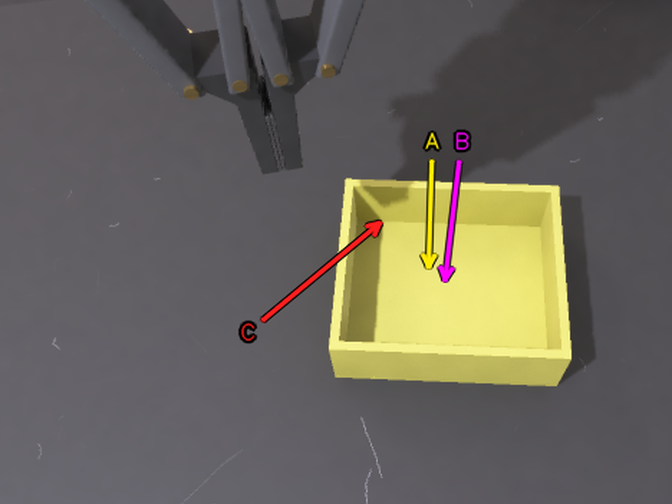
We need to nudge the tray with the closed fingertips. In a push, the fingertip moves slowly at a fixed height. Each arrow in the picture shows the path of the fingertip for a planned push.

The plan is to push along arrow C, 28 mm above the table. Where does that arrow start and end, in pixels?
From (263, 319) to (379, 223)

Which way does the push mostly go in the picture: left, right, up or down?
right

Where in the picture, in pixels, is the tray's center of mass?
(448, 285)

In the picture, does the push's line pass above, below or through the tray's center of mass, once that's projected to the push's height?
Above it

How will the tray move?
It slides, and turns clockwise by about 20° (seen from above).
